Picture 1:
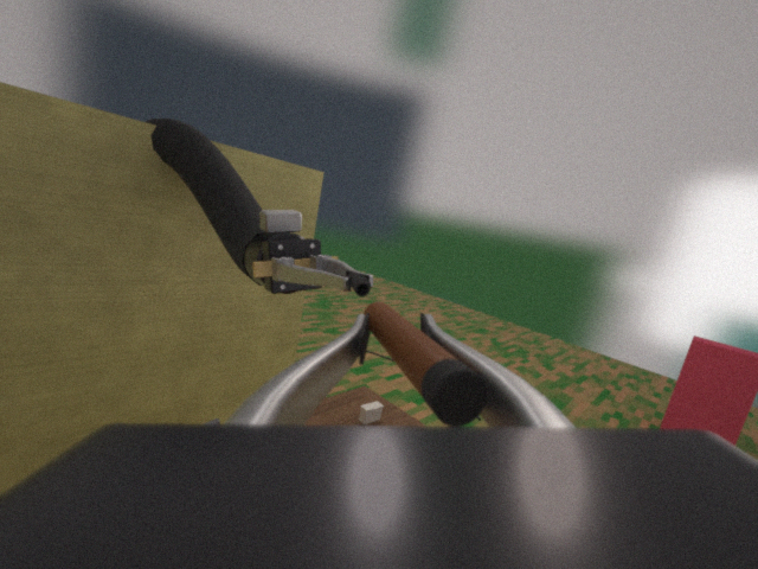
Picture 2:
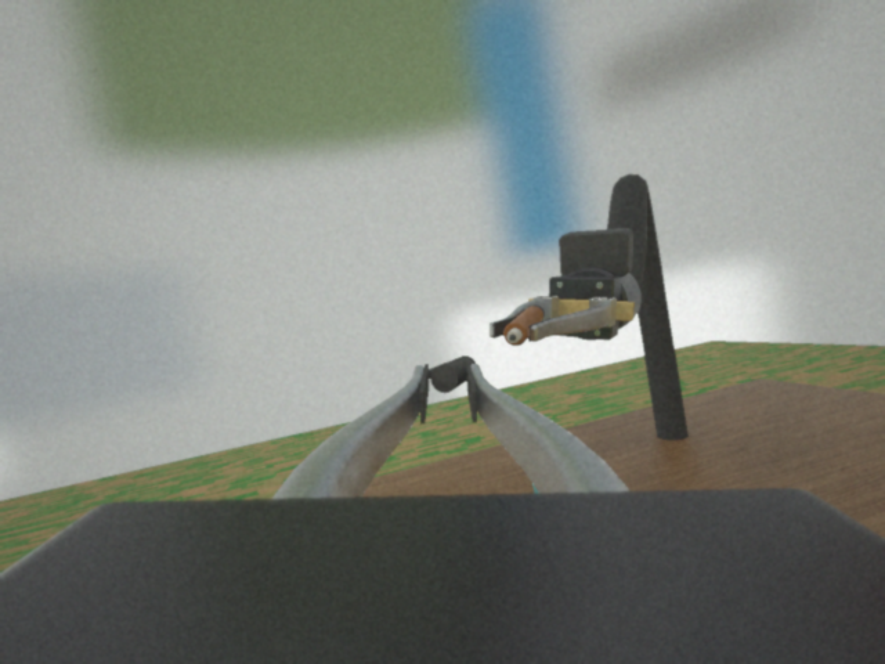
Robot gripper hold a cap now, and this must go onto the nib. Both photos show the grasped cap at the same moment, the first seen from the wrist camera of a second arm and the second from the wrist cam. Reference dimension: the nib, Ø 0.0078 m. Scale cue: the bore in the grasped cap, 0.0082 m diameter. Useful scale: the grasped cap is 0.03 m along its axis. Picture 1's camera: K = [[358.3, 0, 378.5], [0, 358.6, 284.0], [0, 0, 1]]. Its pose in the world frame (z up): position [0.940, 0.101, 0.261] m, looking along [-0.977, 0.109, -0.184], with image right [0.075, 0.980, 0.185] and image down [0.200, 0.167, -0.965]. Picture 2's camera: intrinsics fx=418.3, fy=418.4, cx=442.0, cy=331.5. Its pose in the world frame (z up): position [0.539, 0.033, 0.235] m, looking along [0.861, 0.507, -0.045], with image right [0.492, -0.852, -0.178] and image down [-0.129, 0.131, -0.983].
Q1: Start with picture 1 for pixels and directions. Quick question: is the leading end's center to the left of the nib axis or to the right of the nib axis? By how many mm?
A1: right, 7.8 mm

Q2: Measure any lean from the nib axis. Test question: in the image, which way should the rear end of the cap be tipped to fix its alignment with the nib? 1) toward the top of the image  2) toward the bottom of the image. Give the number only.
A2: 2
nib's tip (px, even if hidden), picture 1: (371, 310)
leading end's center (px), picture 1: (362, 289)
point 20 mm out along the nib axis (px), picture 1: (364, 302)
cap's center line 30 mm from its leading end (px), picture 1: (354, 278)
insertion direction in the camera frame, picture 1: [0.24, 0.15, -0.96]
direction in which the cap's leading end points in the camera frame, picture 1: [0.27, 0.27, -0.93]
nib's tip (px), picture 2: (511, 339)
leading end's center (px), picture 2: (465, 367)
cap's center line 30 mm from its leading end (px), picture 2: (444, 378)
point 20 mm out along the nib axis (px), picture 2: (503, 346)
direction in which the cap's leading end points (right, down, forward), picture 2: [0.31, -0.06, 0.95]
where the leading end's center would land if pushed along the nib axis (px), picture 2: (497, 338)
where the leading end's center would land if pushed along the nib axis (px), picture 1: (386, 309)

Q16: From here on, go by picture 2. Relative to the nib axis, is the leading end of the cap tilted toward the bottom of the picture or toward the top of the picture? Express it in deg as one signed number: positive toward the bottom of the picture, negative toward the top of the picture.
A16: 7

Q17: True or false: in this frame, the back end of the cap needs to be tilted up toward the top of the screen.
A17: False
